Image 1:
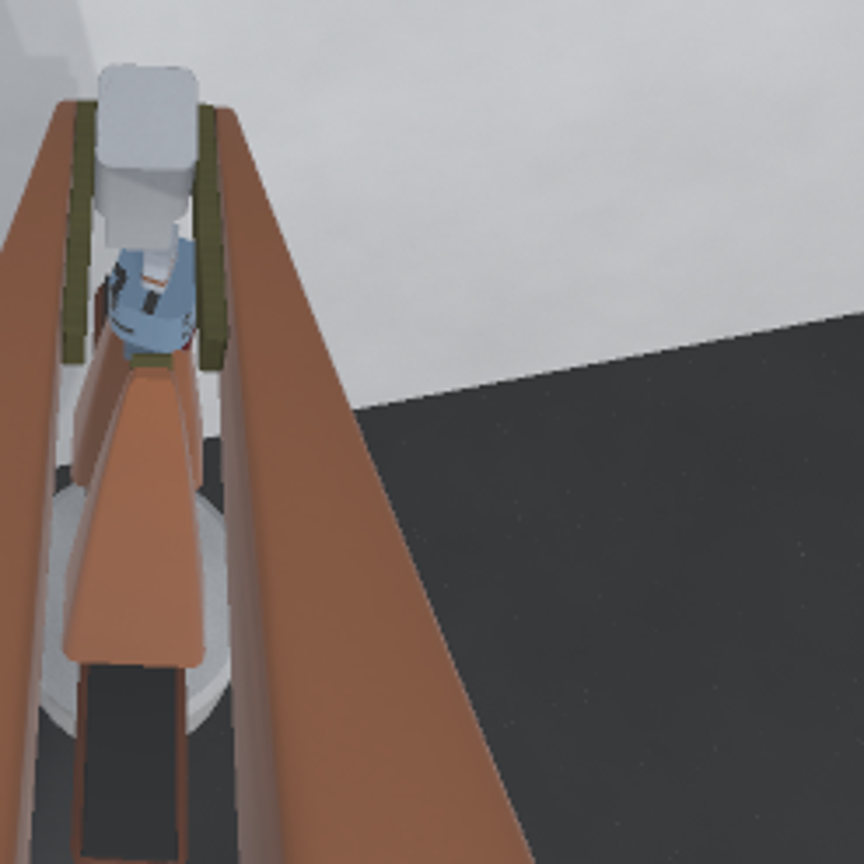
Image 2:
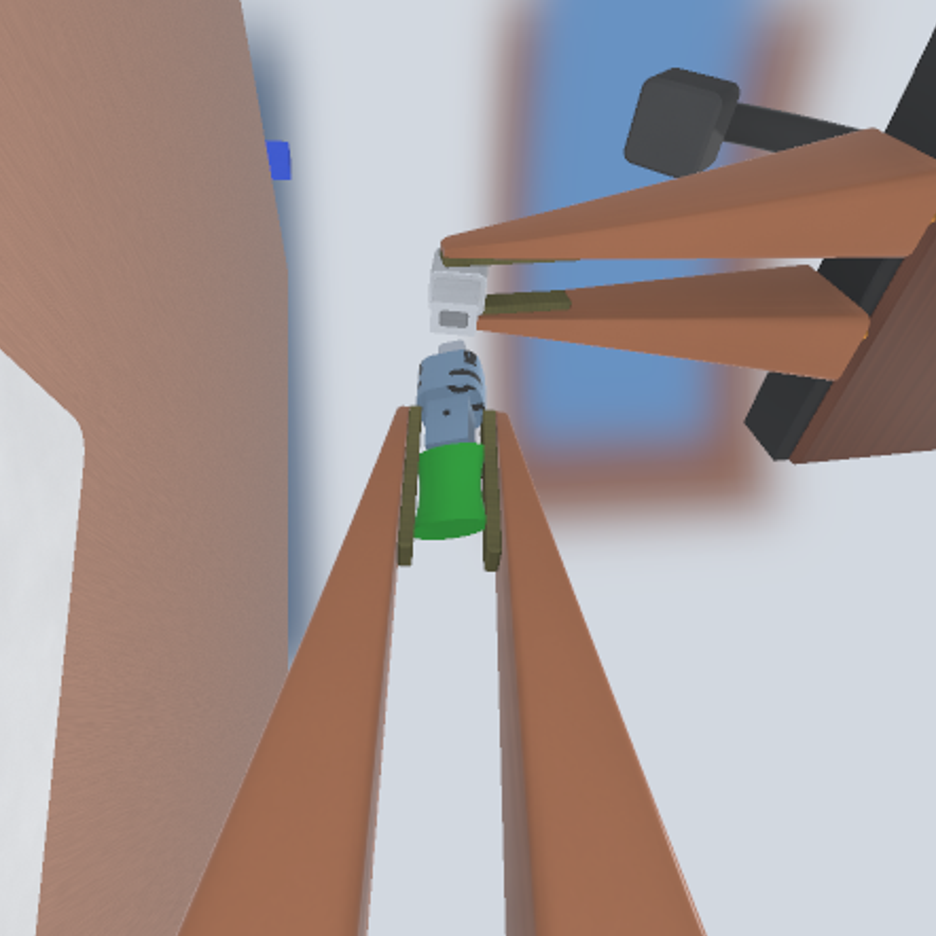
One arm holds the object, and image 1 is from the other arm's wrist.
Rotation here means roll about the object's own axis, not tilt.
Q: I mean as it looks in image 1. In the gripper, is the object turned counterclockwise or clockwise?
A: Clockwise
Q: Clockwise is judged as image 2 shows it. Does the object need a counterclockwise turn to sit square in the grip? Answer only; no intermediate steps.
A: No
